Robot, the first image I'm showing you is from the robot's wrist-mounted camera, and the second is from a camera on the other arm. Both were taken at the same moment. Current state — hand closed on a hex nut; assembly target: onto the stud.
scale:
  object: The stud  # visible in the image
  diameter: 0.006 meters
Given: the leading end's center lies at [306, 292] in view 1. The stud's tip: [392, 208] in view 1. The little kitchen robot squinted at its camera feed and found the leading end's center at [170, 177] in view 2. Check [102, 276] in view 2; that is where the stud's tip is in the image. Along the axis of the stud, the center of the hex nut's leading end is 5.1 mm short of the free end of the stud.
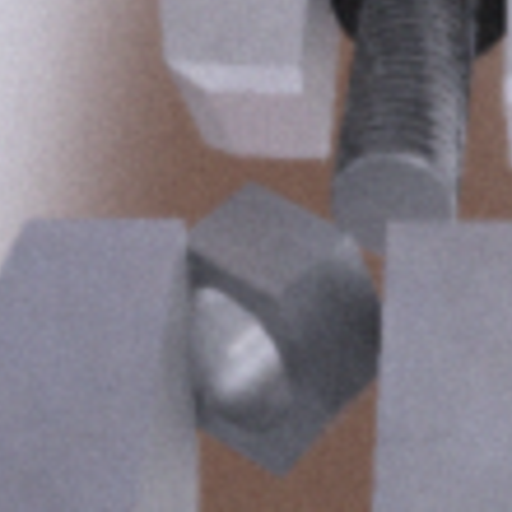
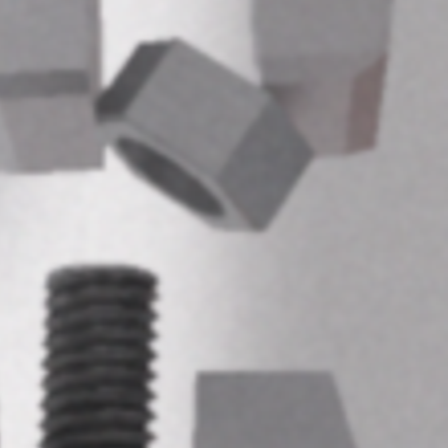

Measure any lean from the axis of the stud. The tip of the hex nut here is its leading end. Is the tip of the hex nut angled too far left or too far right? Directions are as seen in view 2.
Too far left

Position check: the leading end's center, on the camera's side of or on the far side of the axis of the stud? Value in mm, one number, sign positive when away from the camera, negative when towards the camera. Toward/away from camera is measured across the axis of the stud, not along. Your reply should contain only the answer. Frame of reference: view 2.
0.3

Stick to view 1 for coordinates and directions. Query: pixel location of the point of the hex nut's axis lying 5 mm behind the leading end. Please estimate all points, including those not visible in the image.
[230, 358]

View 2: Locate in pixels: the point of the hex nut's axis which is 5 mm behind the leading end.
[225, 98]

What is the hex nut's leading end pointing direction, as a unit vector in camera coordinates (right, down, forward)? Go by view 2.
[-0.55, 0.73, -0.42]

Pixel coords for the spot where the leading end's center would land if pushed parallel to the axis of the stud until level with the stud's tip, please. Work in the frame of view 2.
[168, 278]

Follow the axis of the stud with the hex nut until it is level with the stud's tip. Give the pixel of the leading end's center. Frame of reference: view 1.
[320, 214]

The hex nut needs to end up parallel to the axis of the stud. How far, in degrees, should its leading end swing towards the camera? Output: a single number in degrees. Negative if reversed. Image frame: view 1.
-6

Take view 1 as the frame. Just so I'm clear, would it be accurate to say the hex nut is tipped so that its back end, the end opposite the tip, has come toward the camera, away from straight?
No
